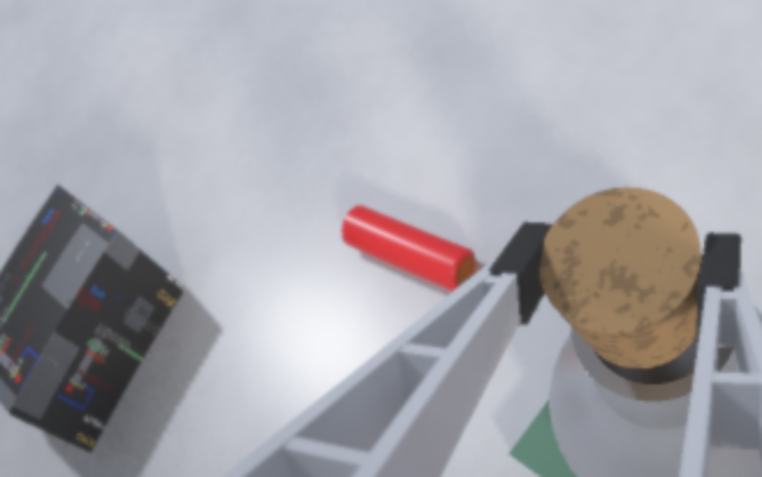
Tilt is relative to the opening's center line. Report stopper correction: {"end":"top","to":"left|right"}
{"end":"top","to":"right"}

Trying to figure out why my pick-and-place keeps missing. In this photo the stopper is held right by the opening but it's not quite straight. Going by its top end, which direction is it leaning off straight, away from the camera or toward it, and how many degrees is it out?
Away from the camera, 2.8°

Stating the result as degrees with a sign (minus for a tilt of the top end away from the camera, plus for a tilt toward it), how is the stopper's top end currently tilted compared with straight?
-2.8°

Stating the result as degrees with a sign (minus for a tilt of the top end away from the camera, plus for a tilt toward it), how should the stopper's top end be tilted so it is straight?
+2.8°

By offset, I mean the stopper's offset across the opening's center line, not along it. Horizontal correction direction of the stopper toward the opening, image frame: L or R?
R
